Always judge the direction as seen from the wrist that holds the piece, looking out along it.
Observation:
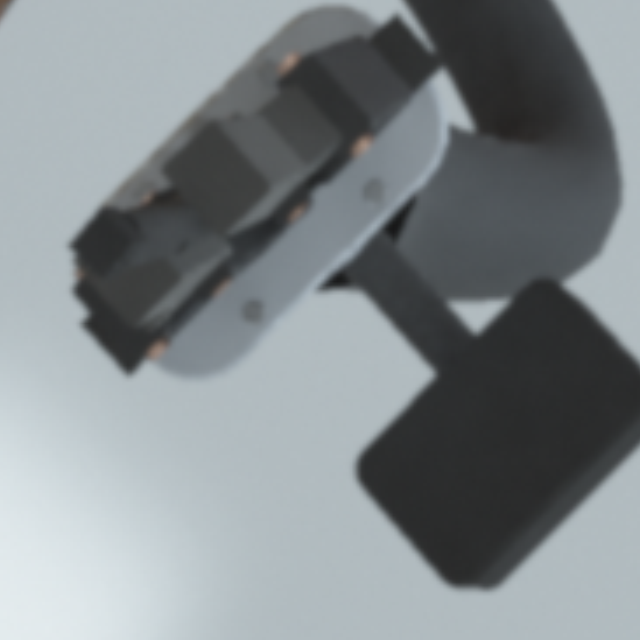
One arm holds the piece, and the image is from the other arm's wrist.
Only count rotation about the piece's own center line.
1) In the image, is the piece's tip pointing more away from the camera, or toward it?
Toward

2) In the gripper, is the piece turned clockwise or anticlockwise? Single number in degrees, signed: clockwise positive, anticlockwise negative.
4
